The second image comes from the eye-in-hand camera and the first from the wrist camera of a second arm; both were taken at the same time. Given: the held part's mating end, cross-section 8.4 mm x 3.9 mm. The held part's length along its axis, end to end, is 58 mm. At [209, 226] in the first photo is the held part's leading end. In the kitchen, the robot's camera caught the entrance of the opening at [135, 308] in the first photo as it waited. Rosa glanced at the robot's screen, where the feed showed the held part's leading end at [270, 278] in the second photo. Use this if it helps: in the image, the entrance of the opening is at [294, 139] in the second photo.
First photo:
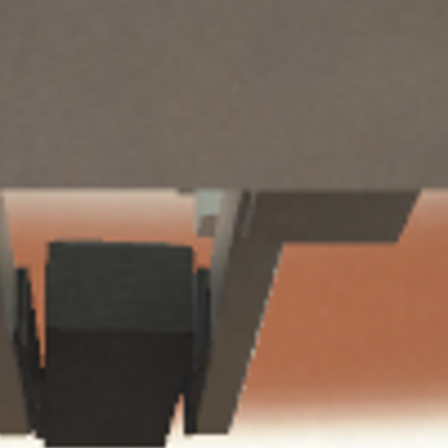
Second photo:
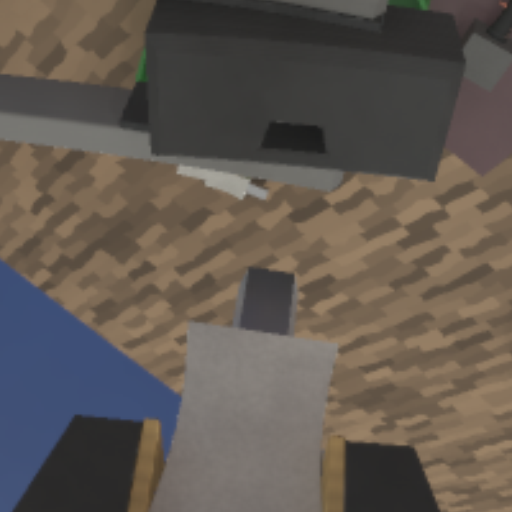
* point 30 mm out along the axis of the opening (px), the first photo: [133, 161]
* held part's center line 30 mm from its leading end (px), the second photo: [243, 470]
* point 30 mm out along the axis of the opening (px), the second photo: [283, 300]
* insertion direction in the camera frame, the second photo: [0.09, -0.81, 0.58]
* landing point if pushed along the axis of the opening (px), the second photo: [276, 203]
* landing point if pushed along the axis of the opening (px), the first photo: [213, 305]

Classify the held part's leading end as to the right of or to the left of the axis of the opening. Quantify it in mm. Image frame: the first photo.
right, 13 mm

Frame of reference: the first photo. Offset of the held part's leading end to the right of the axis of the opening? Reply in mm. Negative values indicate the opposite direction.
+13

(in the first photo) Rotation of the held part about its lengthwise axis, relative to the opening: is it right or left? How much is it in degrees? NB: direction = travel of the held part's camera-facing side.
left, 3 degrees

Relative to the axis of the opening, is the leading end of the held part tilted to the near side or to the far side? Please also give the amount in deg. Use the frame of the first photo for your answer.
far side, 2 degrees
